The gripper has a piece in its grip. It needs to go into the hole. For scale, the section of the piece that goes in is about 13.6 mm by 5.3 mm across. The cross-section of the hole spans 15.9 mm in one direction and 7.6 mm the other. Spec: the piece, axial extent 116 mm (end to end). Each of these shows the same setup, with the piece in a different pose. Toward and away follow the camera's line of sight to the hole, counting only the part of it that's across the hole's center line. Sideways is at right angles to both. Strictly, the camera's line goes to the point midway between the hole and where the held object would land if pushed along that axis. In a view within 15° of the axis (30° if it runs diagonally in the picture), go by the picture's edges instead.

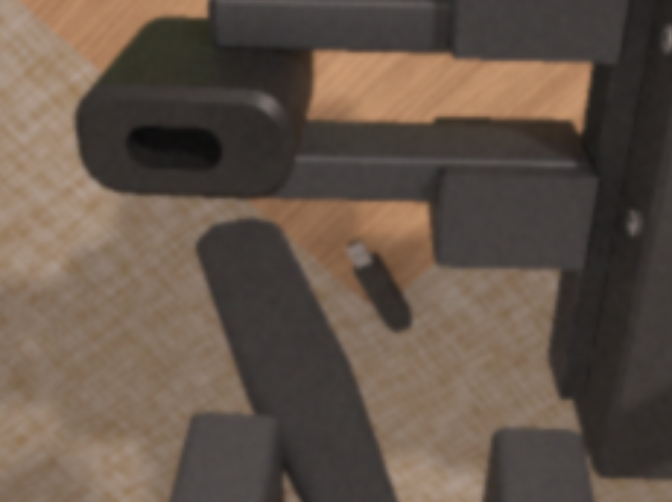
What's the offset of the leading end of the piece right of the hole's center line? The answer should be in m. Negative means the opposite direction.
+0.014
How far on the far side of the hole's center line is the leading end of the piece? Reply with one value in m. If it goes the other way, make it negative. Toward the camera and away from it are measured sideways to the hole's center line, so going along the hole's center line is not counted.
+0.002
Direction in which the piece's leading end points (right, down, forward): [-0.31, -0.52, 0.79]
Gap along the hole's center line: 0.013 m

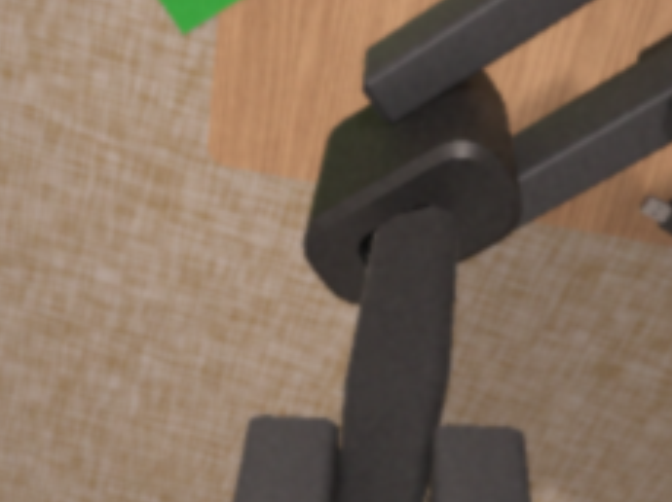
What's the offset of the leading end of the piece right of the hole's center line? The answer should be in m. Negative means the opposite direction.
+0.002
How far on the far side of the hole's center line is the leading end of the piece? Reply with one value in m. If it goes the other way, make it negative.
-0.004
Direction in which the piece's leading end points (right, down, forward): [0.11, -0.56, 0.82]
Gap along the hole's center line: 0.000 m

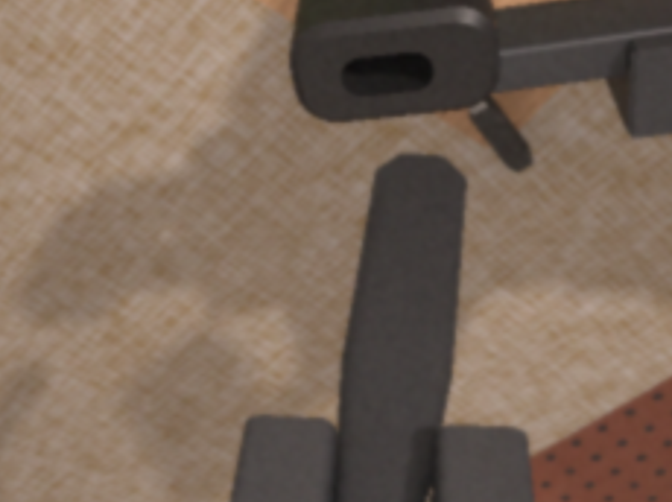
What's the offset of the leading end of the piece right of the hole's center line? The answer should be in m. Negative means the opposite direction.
+0.005
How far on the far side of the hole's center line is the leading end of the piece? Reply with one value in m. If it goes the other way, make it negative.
-0.001
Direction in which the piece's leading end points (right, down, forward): [0.12, -0.72, 0.68]
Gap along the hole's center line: 0.027 m

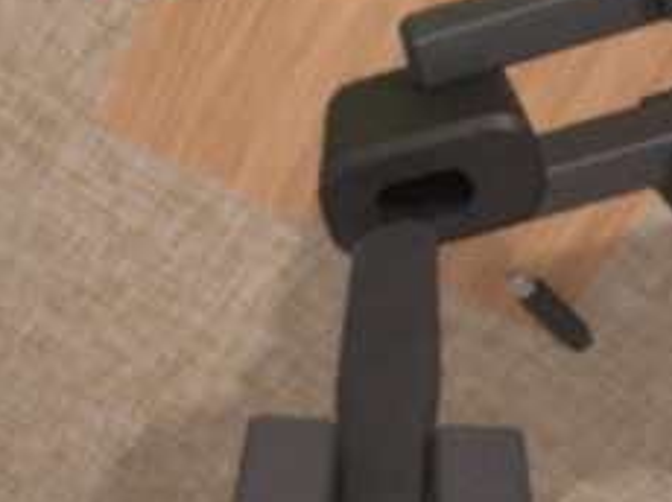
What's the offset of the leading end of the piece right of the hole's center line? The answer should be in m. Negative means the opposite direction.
-0.005
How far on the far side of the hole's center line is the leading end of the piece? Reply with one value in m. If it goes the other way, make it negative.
+0.005
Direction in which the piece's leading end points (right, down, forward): [0.05, -0.52, 0.85]
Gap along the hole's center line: 0.001 m

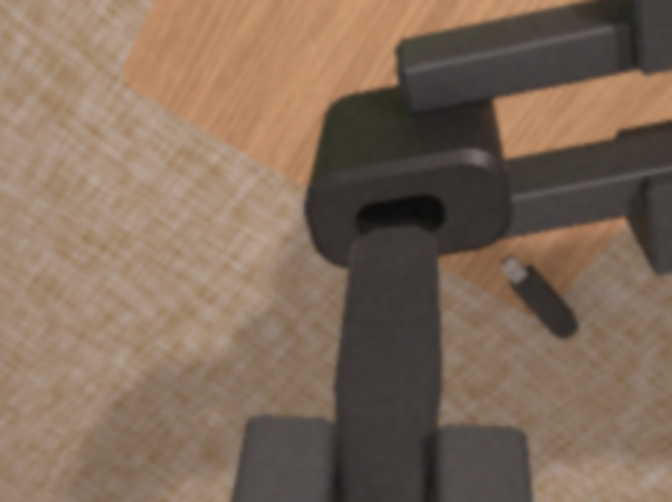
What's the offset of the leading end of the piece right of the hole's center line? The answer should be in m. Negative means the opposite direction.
-0.001
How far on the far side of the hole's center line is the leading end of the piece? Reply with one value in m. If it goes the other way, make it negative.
-0.003
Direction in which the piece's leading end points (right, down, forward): [0.05, -0.51, 0.86]
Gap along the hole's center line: 0.013 m

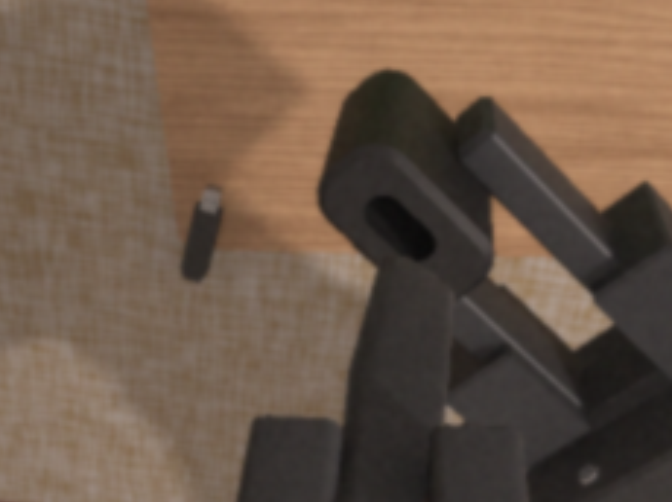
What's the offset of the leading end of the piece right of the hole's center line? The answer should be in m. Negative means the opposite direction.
+0.004
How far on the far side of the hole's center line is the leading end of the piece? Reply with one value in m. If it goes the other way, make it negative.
-0.003
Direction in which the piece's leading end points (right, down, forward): [0.12, -0.39, 0.91]
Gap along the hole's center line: 0.019 m

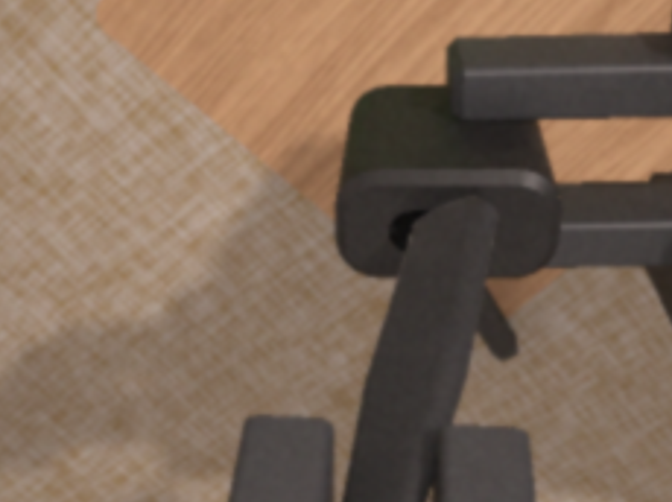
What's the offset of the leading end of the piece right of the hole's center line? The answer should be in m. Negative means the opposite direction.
+0.003
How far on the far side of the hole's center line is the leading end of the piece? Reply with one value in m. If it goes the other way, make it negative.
-0.004
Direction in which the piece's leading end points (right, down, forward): [0.21, -0.59, 0.78]
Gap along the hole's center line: 0.001 m

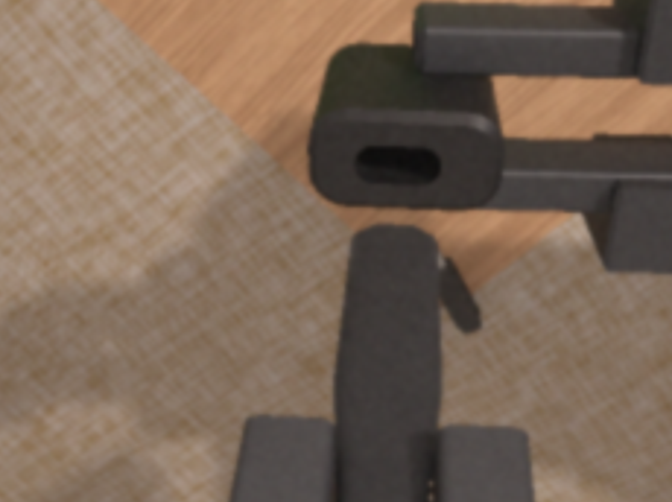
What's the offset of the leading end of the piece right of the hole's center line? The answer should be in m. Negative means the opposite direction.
0.000
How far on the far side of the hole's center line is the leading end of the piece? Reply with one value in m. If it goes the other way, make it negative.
0.000
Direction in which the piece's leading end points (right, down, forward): [0.05, -0.52, 0.85]
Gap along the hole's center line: 0.026 m
